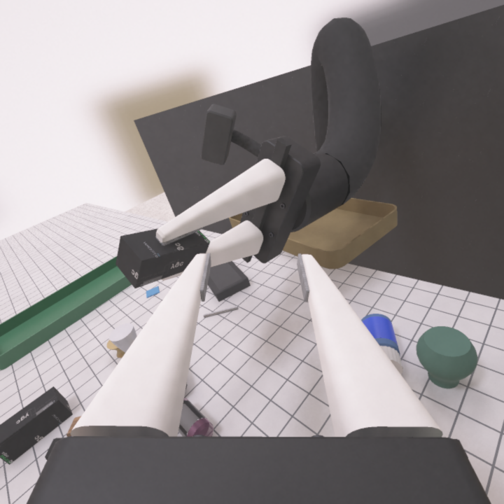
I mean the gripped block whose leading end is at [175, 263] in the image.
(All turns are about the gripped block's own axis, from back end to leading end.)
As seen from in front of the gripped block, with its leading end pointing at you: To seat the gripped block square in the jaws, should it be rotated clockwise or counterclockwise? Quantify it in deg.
Counterclockwise, 13°
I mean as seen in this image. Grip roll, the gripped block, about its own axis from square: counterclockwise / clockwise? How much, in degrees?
Clockwise, 13°
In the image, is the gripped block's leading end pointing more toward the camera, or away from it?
Toward
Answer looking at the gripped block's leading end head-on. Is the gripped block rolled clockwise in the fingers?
Yes
